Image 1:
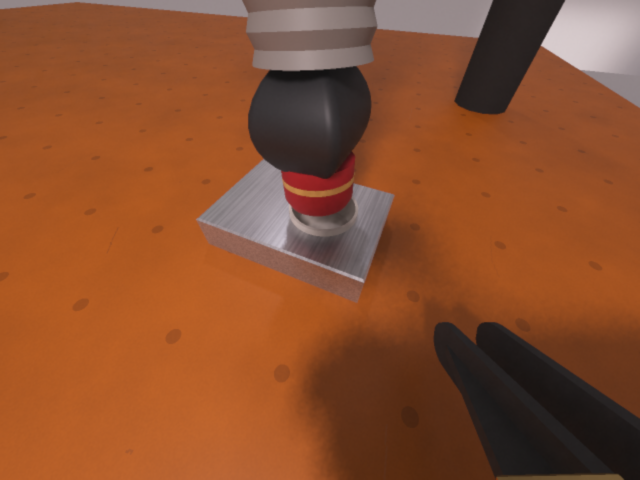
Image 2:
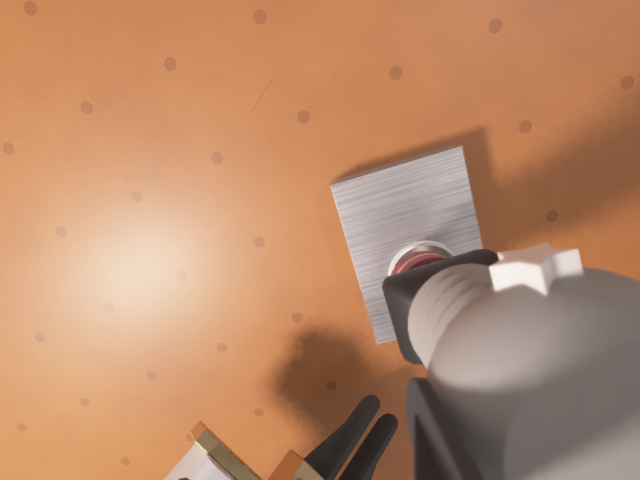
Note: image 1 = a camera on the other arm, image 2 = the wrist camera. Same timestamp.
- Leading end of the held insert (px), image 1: (319, 198)
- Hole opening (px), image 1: (323, 205)
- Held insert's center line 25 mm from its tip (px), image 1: (316, 141)
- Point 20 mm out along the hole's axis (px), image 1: (325, 169)
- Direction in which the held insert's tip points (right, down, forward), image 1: [0.03, 0.73, 0.68]
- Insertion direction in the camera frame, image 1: [-0.03, 0.64, 0.76]
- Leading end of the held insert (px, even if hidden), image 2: (421, 283)
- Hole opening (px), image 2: (425, 277)
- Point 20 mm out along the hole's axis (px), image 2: (438, 295)
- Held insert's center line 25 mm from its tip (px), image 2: (440, 299)
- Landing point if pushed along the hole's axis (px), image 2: (417, 277)
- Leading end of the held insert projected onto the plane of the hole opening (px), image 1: (318, 209)
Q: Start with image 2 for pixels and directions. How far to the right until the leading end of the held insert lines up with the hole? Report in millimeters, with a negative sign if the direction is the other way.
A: +3.7
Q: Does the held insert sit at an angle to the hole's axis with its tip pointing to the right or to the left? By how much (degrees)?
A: 2.8° left
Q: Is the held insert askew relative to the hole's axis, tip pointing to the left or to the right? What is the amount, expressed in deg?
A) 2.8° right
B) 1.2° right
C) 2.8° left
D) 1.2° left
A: C
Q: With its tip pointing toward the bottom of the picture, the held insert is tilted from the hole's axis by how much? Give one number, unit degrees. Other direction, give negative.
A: +7.2
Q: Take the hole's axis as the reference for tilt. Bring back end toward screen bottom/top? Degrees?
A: Toward screen bottom, 7.2°
